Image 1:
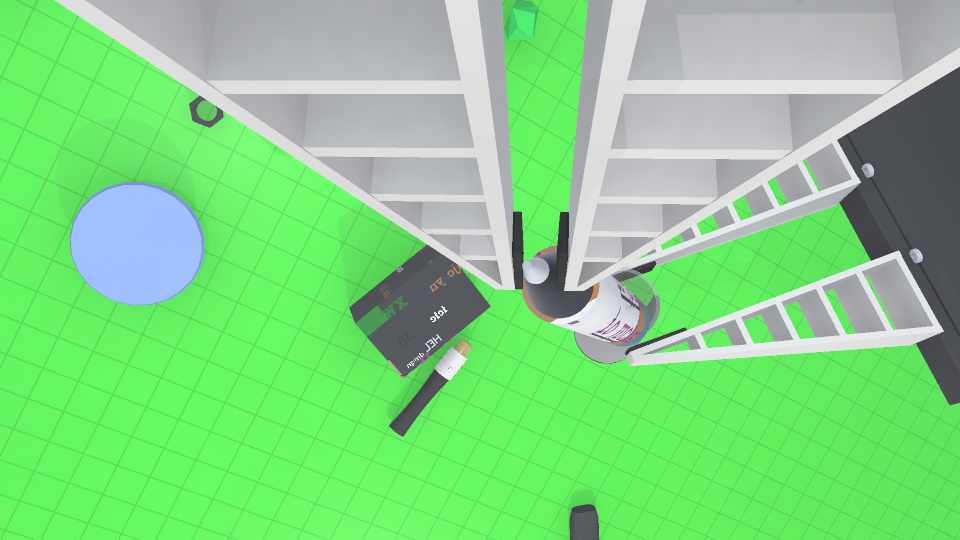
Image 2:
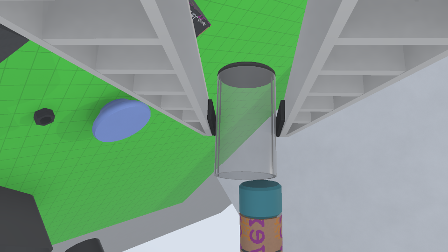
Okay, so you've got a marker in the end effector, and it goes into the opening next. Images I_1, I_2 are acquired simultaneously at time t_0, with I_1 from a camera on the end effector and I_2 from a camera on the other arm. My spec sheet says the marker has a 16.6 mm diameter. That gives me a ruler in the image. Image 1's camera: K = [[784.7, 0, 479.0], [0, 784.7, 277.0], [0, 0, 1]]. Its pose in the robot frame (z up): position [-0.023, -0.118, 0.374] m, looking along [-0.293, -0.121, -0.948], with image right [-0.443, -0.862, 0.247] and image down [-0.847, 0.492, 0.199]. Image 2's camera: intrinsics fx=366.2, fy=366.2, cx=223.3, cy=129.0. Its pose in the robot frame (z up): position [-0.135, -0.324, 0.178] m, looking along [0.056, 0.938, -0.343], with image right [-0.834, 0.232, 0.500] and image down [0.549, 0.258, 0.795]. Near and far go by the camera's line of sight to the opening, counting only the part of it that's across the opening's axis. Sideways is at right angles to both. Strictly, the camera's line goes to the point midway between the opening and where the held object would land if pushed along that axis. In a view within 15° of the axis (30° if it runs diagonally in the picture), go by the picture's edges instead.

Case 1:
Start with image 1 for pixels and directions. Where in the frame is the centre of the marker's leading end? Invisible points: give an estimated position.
(623, 320)

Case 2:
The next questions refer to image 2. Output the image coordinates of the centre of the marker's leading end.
(260, 183)

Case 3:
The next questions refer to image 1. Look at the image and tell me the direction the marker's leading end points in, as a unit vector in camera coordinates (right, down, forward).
[0.32, 0.13, 0.94]

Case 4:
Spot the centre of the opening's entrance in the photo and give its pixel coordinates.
(622, 303)

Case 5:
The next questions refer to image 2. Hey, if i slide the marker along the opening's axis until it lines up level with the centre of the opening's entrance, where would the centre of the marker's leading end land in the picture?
(260, 177)

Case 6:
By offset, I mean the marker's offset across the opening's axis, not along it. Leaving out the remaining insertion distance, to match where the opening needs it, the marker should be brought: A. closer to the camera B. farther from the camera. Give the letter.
A

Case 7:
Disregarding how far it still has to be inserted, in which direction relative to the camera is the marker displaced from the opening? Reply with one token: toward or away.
away

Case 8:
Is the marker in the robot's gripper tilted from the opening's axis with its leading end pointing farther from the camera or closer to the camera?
Closer

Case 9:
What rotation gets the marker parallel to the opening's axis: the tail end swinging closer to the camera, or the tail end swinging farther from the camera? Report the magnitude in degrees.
Closer, 19 degrees

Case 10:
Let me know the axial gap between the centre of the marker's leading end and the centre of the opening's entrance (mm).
2.5 mm

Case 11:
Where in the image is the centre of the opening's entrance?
(245, 176)

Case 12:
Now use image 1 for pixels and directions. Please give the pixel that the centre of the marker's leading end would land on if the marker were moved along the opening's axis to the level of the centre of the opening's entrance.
(622, 322)

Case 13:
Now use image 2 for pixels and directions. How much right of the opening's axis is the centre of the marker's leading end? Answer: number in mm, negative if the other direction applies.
+5.7

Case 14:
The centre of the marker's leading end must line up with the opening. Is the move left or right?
Left

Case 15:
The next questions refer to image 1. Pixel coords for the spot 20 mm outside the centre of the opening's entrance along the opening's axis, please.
(632, 285)
